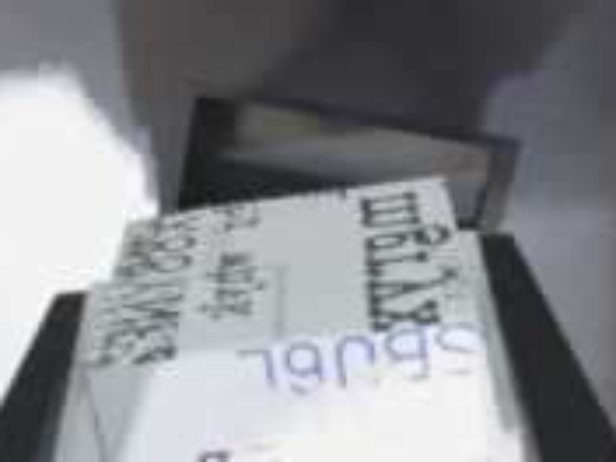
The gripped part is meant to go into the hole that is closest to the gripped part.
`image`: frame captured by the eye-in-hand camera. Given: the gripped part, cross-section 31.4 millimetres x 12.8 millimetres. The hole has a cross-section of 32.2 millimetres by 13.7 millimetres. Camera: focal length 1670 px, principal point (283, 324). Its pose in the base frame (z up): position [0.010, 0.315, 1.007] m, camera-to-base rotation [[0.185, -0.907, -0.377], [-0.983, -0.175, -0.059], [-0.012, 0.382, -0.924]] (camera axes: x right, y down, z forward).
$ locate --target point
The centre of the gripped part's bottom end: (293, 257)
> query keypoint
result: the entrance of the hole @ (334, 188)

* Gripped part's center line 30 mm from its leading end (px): (290, 381)
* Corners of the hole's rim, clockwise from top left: (194, 97), (499, 154), (469, 275), (173, 221)
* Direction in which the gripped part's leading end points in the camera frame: [0.01, -0.38, 0.92]
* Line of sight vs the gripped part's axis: 20°
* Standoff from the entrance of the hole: 11.1 mm
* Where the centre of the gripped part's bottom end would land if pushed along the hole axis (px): (293, 221)
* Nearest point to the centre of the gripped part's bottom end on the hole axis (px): (336, 222)
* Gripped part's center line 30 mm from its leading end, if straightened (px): (290, 381)
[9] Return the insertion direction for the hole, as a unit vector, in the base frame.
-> [0.00, 0.00, -1.00]
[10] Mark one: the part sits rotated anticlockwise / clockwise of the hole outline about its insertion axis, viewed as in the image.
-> anticlockwise
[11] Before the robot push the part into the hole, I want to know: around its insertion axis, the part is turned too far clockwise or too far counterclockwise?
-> Too far counterclockwise
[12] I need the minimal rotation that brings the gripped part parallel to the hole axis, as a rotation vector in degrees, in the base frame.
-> [0, 0, 0]
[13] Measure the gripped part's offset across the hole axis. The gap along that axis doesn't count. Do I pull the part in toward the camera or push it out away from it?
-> Pull it in toward the camera, 3.6 mm.
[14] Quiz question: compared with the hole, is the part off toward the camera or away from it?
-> Away from it
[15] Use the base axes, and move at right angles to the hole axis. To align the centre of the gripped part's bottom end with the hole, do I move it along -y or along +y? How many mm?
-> -y, 3.5 mm
